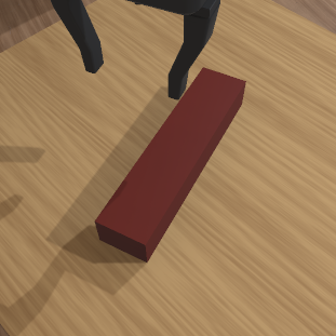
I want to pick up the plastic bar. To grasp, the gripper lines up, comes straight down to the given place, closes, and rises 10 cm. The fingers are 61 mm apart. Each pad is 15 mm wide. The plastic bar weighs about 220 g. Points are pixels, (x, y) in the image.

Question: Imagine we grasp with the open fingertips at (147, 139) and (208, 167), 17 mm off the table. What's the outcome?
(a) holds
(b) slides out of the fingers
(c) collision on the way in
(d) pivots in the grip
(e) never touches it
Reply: a
